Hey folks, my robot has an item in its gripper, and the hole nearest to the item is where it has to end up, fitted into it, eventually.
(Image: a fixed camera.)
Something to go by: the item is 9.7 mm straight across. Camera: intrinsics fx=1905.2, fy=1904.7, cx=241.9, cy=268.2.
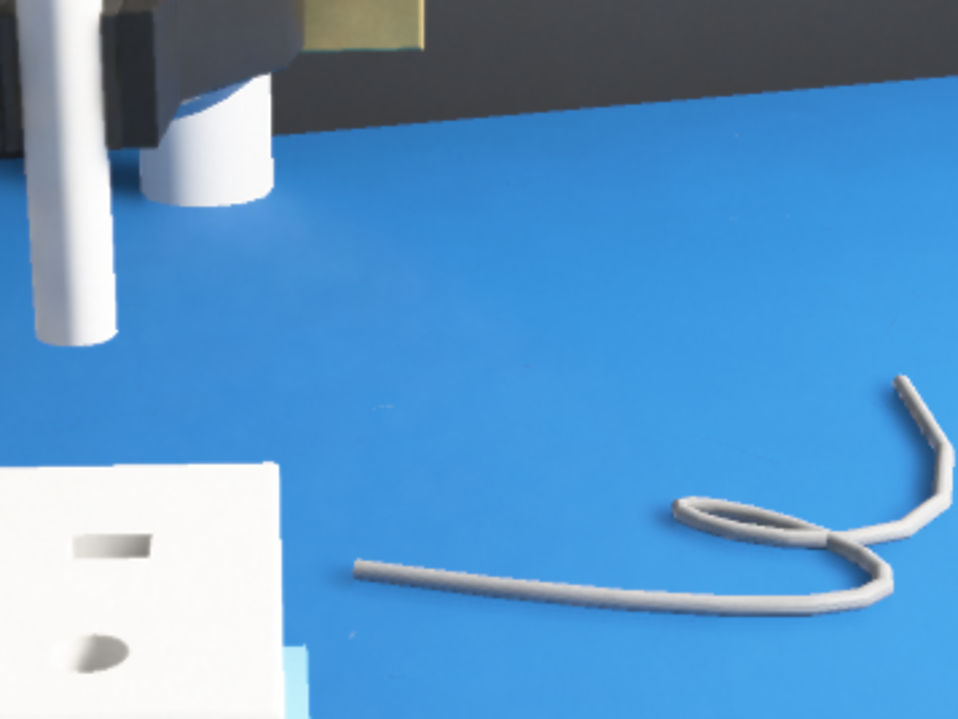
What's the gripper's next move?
Move the item 6.4 mm to the near side. Then slide it straight in.
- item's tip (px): [76, 332]
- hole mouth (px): [89, 653]
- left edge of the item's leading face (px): [35, 335]
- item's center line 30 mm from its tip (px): [63, 90]
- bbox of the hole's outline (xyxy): [49, 633, 130, 673]
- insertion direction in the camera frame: [0.02, 0.96, 0.29]
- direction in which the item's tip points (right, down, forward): [0.02, 0.96, 0.29]
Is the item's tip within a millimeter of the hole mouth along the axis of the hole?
no
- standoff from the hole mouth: 40.0 mm
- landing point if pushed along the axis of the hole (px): [91, 628]
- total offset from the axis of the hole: 6.4 mm
